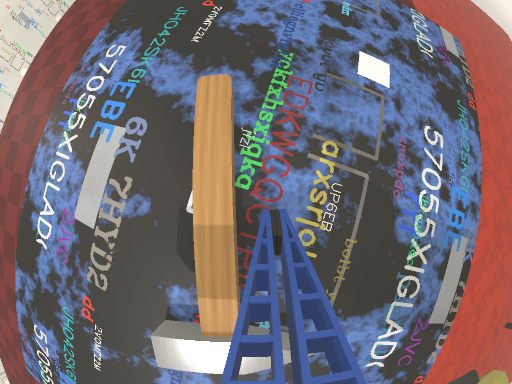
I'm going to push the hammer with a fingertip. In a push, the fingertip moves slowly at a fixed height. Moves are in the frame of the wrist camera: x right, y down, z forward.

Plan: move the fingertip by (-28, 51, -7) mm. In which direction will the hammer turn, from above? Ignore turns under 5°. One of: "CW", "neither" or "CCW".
CCW
